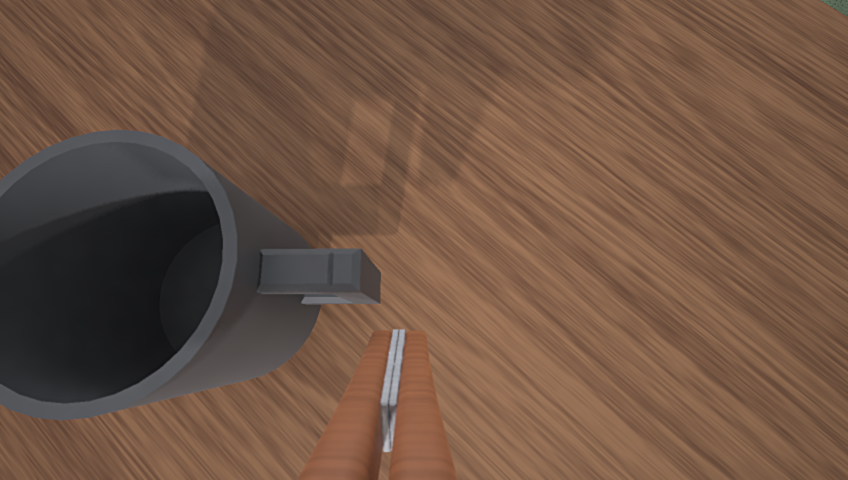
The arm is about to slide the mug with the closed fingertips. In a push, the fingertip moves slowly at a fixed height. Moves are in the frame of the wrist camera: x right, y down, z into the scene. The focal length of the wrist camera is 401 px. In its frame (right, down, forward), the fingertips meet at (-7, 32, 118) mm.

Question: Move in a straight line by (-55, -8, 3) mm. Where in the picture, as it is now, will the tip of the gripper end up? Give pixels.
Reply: (218, 321)

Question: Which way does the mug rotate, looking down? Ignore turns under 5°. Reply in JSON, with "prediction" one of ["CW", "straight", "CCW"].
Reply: {"prediction": "CW"}

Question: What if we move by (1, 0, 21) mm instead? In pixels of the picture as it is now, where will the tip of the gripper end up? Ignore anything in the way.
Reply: (407, 332)

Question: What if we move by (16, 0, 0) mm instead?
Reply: (453, 349)

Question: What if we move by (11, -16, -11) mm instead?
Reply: (440, 302)
